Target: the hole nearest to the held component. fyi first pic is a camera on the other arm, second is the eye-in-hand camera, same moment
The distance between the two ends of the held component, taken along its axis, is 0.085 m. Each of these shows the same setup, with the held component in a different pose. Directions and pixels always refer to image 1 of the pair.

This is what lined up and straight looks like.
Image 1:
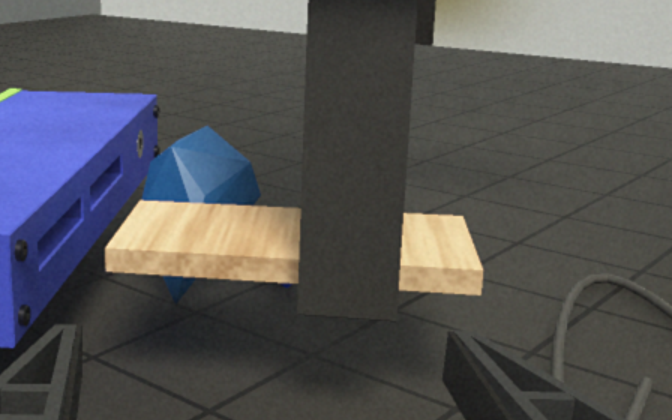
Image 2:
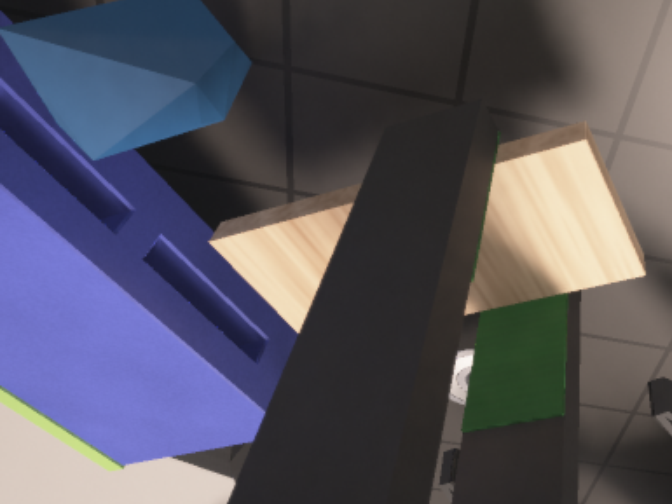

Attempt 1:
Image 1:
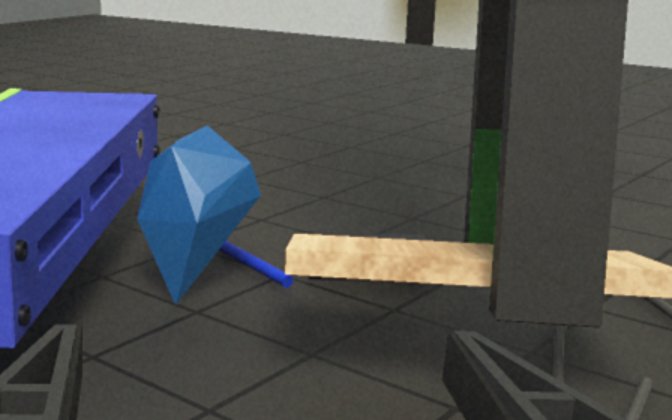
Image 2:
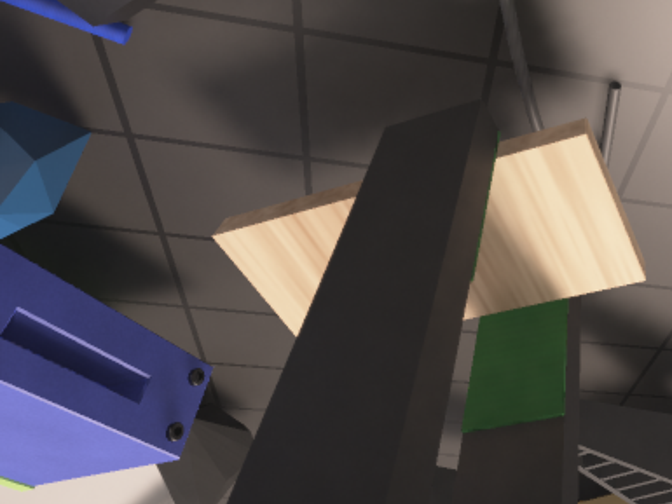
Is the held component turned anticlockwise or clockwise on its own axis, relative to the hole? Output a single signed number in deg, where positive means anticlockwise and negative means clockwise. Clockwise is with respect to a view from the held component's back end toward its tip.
-13.3
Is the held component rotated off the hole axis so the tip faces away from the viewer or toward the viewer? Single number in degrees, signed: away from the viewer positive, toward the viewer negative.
0.0
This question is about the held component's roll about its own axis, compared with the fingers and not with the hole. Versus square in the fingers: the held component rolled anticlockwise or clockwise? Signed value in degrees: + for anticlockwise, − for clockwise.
-4.6
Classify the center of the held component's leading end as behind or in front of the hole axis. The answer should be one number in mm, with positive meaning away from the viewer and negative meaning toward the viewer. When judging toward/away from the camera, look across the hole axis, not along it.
5.3
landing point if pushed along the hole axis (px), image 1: (67, 239)
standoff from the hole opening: 57.9 mm
